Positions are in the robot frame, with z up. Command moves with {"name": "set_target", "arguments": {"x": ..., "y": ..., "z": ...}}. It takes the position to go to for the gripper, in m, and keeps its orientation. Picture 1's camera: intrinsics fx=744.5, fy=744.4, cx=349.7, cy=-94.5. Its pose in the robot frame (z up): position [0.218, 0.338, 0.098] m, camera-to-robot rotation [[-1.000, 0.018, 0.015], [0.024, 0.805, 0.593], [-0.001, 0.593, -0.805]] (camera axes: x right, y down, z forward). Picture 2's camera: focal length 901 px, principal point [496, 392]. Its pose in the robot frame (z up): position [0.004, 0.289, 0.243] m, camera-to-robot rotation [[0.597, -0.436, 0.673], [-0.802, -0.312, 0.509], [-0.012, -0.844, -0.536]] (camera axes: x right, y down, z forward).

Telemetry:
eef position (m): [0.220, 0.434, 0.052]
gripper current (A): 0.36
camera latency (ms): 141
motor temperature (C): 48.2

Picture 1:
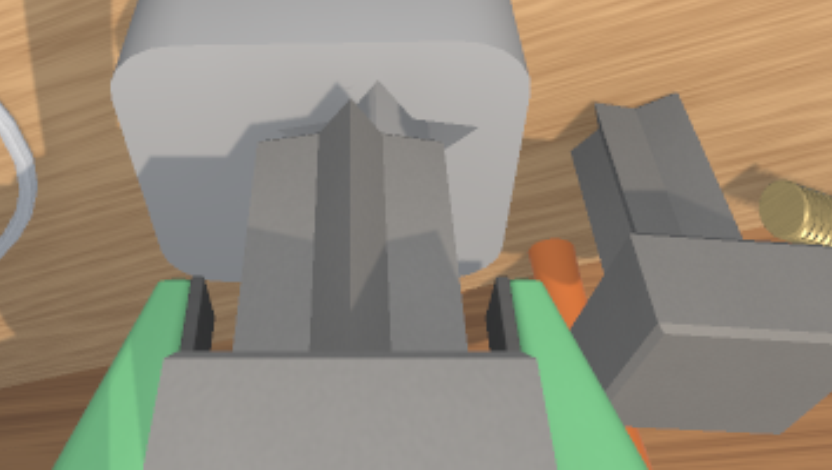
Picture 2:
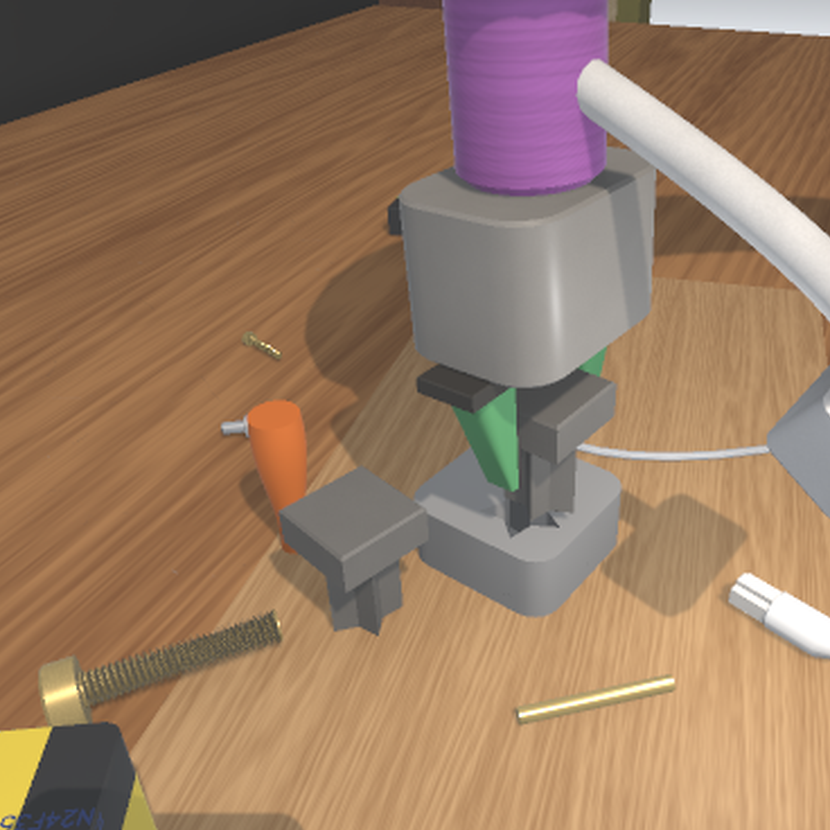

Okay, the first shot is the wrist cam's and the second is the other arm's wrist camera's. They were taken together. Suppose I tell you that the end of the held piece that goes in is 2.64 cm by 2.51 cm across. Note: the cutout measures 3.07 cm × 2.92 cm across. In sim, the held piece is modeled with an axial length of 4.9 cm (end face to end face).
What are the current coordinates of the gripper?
[0.220, 0.434, 0.052]
